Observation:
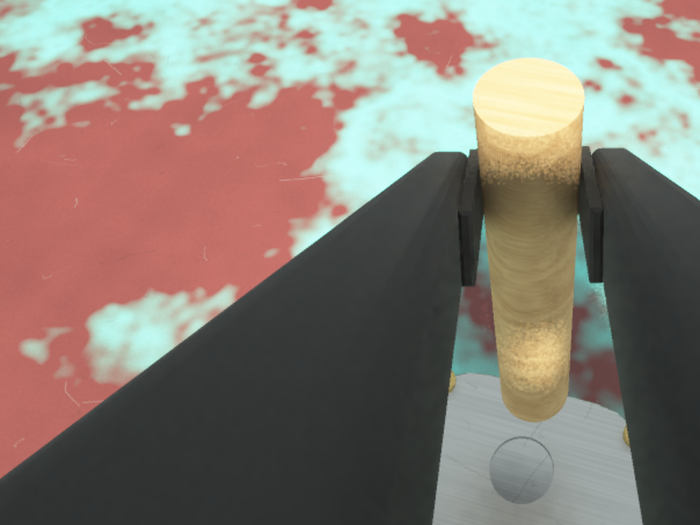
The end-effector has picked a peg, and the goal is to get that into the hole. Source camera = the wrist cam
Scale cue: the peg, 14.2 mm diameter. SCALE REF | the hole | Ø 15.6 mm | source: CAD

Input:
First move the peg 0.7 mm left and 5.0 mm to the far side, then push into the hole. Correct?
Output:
Not yet. That move goes the wrong way. Tilt the peg's upper end 4° right, pivoting on its tip. Move the peg 0.7 mm left and 5.0 mm to the near side. Then guide it straight in.
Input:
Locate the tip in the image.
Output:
[534, 388]
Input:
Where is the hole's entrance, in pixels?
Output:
[521, 469]
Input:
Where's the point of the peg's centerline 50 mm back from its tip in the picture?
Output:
[532, 258]
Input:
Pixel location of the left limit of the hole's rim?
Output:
[489, 465]
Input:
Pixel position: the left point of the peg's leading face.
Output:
[501, 385]
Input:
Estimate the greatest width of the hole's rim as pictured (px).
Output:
68 px
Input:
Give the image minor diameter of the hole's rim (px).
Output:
64 px
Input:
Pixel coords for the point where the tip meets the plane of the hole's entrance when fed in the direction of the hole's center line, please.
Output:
[527, 448]
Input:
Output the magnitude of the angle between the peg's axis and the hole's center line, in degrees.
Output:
4°
